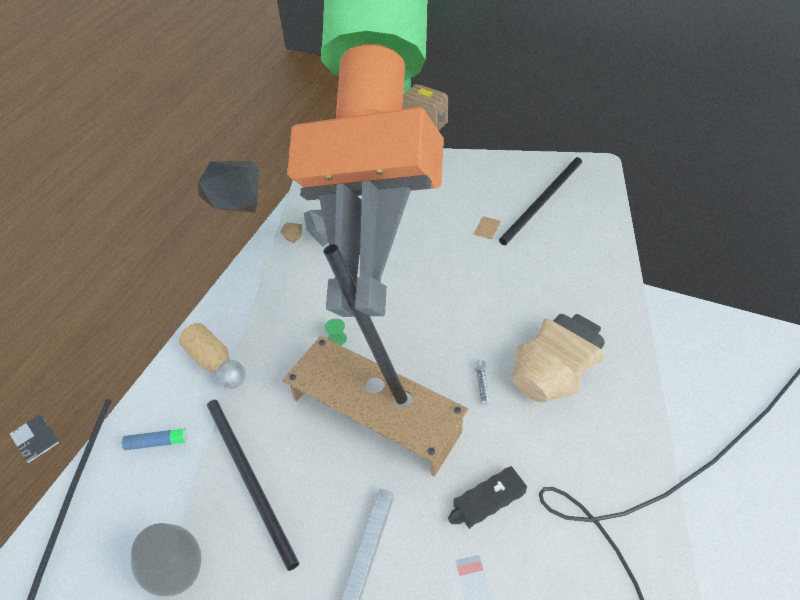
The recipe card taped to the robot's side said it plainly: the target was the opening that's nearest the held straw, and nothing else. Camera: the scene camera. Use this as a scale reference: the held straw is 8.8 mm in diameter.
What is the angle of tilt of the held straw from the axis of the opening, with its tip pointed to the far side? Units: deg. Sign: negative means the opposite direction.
-6

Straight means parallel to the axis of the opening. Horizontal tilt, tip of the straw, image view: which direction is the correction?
Left

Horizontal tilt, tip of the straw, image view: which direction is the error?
Right
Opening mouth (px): (402, 398)
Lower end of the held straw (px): (401, 399)
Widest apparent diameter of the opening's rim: 20 px
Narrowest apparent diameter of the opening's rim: 17 px
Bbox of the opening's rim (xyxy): [392, 390, 412, 407]
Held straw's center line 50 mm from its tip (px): (379, 353)
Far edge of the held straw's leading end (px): (401, 394)
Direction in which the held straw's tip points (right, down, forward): [0.28, 0.69, 0.66]
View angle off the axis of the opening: 32°
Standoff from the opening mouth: 1.5 mm
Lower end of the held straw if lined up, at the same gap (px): (402, 397)
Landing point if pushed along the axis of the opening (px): (401, 400)
